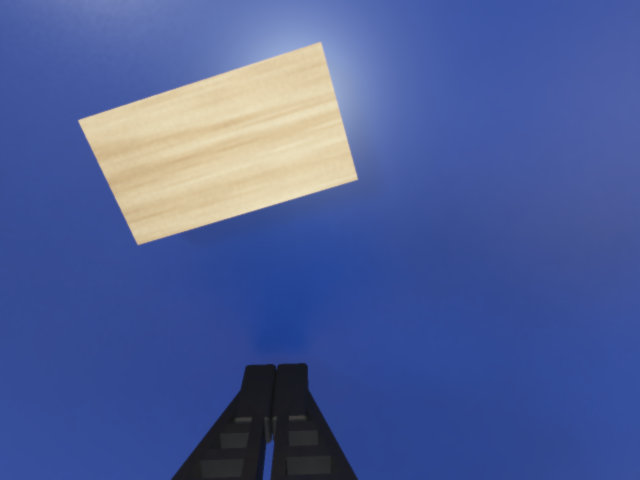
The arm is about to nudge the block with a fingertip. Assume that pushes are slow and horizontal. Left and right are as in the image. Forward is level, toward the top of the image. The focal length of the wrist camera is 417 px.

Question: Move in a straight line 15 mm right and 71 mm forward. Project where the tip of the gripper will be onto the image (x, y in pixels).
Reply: [334, 109]

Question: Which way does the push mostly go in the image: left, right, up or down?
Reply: up

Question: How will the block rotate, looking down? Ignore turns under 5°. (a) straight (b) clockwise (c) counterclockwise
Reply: c

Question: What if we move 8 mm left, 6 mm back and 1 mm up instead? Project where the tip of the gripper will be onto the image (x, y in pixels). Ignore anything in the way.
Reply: [248, 395]
